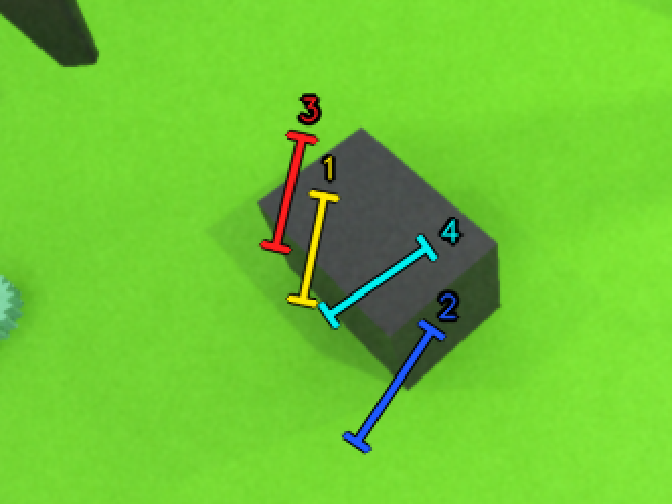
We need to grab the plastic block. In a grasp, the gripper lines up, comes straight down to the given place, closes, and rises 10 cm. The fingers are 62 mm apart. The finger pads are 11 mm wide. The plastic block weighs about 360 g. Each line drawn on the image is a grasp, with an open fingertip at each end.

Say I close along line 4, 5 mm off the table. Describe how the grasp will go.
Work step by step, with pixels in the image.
Open fingertips: (329, 315) and (426, 247)
Way in: a finger hits the plastic block at (421, 189).
Answer: A finger hits the plastic block on the way in.
